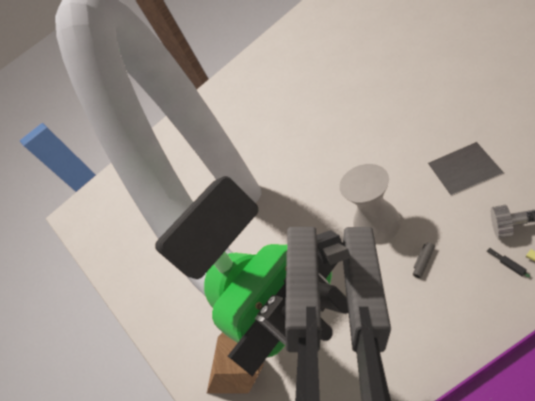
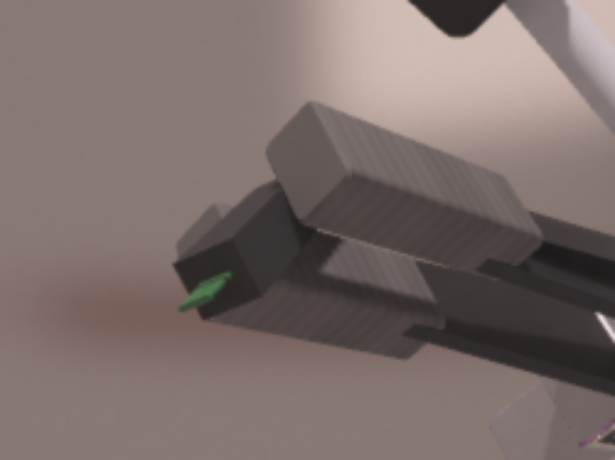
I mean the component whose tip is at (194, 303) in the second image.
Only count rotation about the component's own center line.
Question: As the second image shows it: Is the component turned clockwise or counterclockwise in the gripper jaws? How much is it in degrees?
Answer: 20 degrees clockwise
